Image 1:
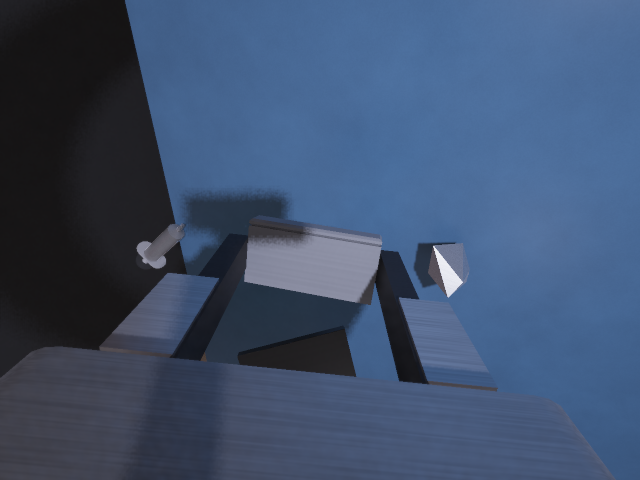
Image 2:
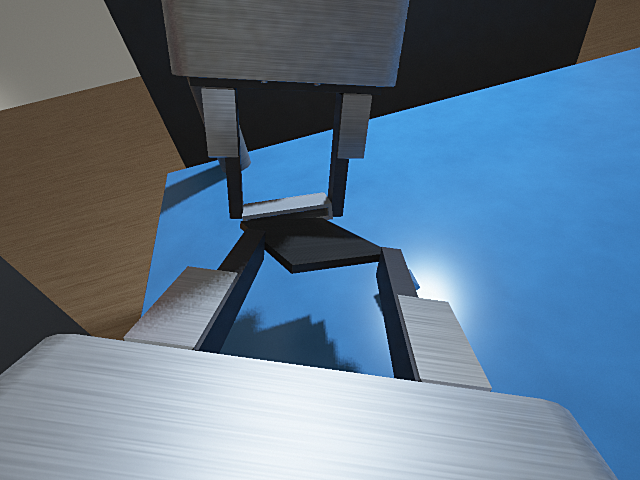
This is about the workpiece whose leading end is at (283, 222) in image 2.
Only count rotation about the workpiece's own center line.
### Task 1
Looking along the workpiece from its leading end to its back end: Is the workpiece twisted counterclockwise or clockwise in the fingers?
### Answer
clockwise
